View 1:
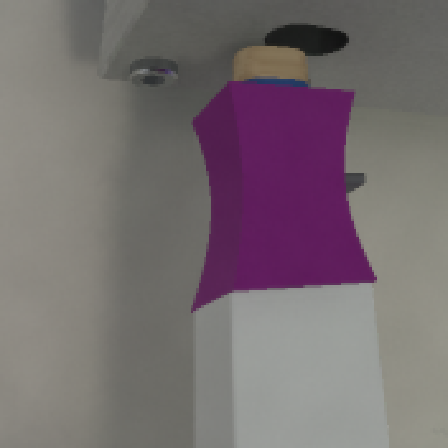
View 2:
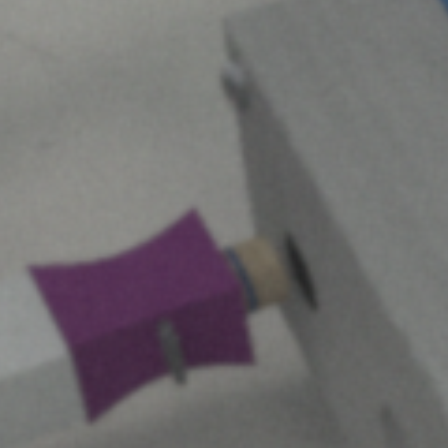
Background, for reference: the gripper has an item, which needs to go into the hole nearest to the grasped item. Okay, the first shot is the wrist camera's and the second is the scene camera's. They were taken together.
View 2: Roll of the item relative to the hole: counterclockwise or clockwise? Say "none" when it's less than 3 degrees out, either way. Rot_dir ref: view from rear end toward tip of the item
none
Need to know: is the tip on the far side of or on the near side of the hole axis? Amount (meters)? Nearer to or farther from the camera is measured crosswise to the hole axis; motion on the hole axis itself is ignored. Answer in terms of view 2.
Far side, 0.0042 m
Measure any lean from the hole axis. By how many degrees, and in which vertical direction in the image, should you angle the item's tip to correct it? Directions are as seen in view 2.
2° down
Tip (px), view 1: (270, 56)
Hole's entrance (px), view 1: (307, 40)
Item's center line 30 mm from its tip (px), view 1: (285, 338)
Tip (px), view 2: (275, 267)
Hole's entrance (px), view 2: (300, 271)
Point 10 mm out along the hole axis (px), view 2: (216, 298)
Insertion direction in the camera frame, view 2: [0.92, -0.31, 0.23]
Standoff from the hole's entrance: 0.0018 m
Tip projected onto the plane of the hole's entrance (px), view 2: (290, 262)
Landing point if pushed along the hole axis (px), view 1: (270, 43)
